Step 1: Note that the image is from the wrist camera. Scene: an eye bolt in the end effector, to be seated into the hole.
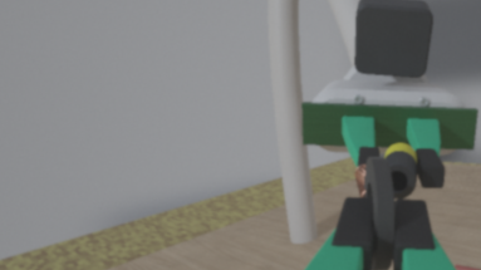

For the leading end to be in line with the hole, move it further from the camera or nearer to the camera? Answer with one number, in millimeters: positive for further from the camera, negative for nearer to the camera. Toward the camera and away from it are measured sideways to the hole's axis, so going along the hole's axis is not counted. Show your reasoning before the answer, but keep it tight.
Leading end at (364, 173), hole at (397, 182)
Gap along the axis ≈ 3.0 mm
Pushed straight in, it lands at (365, 170)
Its miss has a component of 3.0 px nearer to the camera
Scale that way ≈ 2.99 px/mm
Offset = 3.0 / 2.99 = 1.0 mm
Answer: 1.0
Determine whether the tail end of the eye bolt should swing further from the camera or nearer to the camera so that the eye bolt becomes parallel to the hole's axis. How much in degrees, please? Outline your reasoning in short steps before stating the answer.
Leading end at (364, 173)
30 mm back along its center line: (378, 216)
If it were straight, that would be at (345, 218)
The difference has a component of 8.8 px nearer to the camera
At about 3.97 px/mm, that's 8.8 / 3.97 = 2.2 mm
Its tail end leans asin(2.2 / 30) = 4° that way, so its leading end points further from the camera
Answer: 4° further
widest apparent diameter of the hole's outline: 21 px
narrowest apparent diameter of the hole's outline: 20 px
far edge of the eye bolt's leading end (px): (362, 182)
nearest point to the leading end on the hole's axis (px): (396, 185)
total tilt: 14°
